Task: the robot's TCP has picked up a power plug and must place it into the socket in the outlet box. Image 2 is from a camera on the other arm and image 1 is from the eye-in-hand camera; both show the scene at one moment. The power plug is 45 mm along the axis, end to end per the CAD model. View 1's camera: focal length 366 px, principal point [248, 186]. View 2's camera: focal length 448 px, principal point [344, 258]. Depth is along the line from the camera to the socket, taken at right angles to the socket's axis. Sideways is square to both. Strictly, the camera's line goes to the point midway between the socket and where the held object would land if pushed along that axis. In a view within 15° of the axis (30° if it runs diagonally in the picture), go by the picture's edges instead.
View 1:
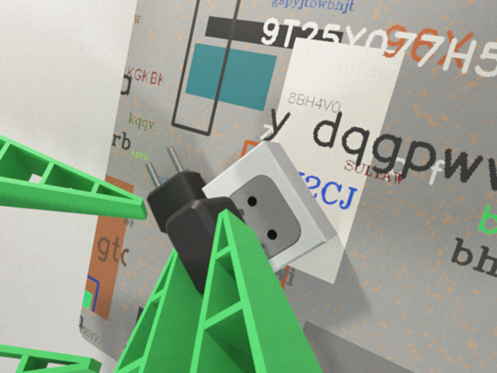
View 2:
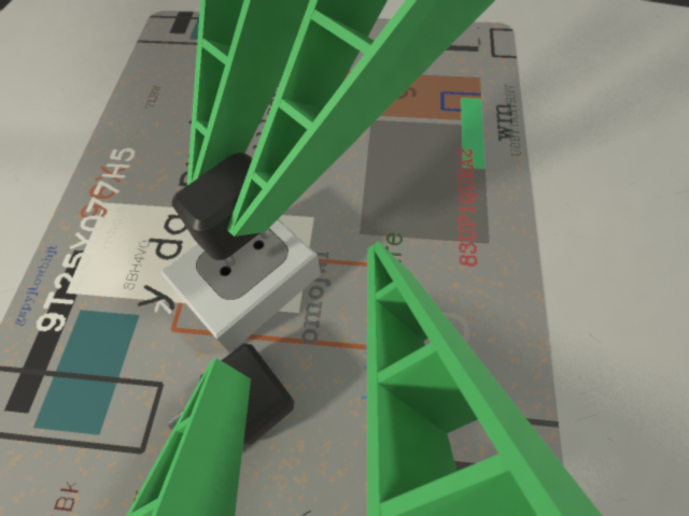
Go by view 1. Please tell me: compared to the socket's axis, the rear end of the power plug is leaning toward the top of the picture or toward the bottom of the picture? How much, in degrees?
0°

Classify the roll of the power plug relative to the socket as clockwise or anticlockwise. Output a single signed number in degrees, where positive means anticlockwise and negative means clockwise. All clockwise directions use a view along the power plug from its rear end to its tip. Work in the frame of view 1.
0

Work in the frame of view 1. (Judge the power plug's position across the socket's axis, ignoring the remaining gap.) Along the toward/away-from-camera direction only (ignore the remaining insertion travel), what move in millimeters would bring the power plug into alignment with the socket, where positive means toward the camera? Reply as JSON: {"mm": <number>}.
{"mm": 3.0}
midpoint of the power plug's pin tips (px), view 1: [250, 230]
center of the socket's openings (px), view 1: [262, 217]
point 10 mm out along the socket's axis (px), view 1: [253, 220]
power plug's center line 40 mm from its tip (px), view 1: [203, 246]
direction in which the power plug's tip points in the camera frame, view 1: [0.44, -0.05, 0.89]
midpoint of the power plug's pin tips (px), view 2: [248, 248]
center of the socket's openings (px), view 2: [242, 257]
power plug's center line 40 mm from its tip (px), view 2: [223, 193]
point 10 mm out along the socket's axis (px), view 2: [237, 246]
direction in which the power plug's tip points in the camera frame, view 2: [0.03, 0.47, 0.88]
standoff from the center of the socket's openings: 9.4 mm
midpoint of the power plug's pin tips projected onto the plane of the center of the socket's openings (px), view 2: [253, 258]
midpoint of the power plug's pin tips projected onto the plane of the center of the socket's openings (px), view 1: [259, 227]

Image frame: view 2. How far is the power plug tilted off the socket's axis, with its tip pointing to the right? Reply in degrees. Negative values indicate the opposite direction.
0

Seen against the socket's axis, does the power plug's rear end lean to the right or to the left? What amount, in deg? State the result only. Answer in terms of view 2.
0°
